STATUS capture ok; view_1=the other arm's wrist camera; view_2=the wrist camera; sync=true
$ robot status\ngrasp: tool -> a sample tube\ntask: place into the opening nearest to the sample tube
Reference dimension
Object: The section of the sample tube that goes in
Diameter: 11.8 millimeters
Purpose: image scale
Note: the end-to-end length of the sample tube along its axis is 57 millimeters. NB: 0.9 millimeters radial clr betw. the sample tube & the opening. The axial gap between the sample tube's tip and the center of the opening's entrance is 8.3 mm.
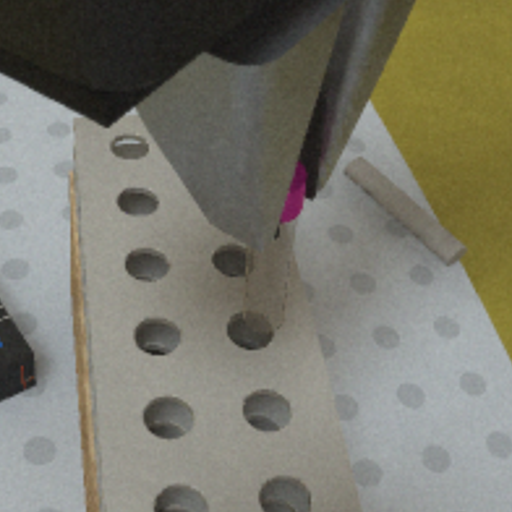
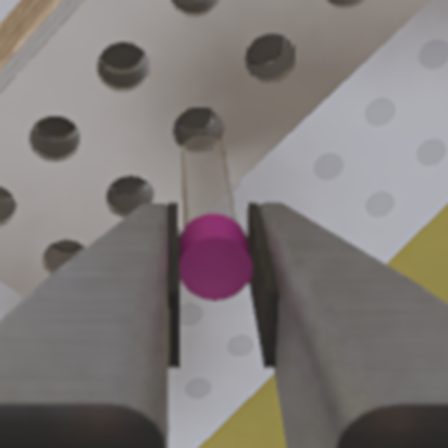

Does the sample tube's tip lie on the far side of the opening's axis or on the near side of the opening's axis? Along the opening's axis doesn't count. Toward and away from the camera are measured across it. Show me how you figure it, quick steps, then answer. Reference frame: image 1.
Image 1: tip at (263, 317), opening at (250, 330)
Image 2: tip at (202, 154), opening at (198, 130)
Let g be the gap along the axis, d the offset away from image 1's camera, and s the offset to the right in image 1
s ≈ 2.8 mm
In image 1 it looks 4.3 mm out along the axis: 0.62 g + 0.79 d - 0.01 s = 4.3
In image 2 it looks -0.6 mm across the axis (right is positive): 0.99 d + 0.15 s = -0.6
Solving: g = 8.3 mm, d = -1.0 mm
Answer: near side
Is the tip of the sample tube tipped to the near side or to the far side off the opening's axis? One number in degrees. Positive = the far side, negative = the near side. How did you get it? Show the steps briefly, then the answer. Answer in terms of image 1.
Tip at (263, 317)
30 mm back along its center line: (270, 248)
If it were straight, that would be at (282, 246)
The difference has a component of 4.6 px to the near side
At about 2.82 px/mm, that's 4.6 / 2.82 = 1.6 mm
Its back end leans asin(1.6 / 30) = 3° that way, so its tip points to the far side
Answer: 3
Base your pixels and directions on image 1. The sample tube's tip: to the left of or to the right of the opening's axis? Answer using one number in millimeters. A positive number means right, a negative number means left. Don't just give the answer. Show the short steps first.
Tip at (263, 317), opening at (250, 330)
Gap along the axis ≈ 8.3 mm
Pushed straight in, it lands at (258, 335)
Its miss has a component of 9.6 px right
Scale that way ≈ 3.43 px/mm
Offset = 9.6 / 3.43 = 2.8 mm
Answer: 2.8
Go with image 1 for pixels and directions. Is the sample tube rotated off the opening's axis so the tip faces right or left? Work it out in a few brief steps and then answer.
Tip at (263, 317)
30 mm back along its center line: (270, 248)
If it were straight, that would be at (282, 246)
The difference has a component of 11.0 px left
At about 3.88 px/mm, that's 11.0 / 3.88 = 2.8 mm
Its back end leans asin(2.8 / 30) = 5° that way, so its tip points right
Answer: right
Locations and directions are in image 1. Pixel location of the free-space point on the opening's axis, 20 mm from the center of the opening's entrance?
(261, 286)
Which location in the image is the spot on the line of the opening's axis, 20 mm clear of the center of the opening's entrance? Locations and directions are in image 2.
(208, 164)
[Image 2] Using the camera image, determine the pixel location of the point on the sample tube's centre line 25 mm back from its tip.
(207, 196)
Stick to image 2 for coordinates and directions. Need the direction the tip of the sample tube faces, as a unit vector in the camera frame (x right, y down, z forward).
[0.02, -0.35, 0.94]
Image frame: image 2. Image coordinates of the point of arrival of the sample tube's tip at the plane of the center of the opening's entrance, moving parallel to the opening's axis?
(198, 140)
